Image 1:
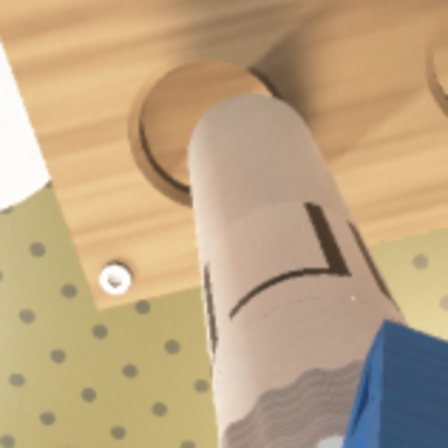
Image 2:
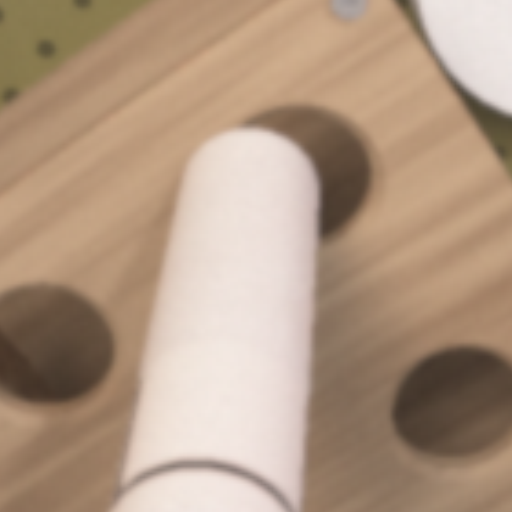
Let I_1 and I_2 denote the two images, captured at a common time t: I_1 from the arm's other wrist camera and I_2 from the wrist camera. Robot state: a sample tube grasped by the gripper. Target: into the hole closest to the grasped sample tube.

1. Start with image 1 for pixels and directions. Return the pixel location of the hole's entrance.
(209, 133)
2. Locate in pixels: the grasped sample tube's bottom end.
(251, 154)
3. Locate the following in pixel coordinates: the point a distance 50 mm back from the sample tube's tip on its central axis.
(280, 253)
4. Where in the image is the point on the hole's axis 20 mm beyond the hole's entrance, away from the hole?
(196, 172)
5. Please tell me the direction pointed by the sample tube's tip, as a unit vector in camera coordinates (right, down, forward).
[-0.16, -0.32, 0.93]
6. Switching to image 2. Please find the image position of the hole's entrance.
(298, 186)
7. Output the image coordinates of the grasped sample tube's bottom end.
(250, 187)
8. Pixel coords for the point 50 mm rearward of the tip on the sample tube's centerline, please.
(227, 362)
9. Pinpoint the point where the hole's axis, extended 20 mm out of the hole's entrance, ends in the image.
(310, 234)
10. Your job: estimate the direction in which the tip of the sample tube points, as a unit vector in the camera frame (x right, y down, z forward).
[0.10, -0.69, 0.72]
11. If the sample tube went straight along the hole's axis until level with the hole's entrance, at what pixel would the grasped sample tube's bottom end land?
(249, 184)
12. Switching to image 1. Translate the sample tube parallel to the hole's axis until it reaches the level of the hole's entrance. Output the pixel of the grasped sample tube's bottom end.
(251, 151)
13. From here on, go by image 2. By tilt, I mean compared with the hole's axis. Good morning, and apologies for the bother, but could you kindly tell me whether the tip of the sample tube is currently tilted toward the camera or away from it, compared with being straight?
Toward
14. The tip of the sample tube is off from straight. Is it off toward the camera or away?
toward
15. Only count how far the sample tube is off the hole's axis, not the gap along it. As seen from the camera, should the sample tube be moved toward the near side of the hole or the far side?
far
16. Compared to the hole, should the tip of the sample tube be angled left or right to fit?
Left.
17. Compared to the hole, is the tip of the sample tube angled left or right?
Right.
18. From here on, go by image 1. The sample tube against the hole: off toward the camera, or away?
away
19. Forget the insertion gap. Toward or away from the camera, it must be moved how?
Toward the camera
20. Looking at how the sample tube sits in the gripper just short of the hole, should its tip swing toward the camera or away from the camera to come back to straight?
Its tip should swing 5° toward the camera.
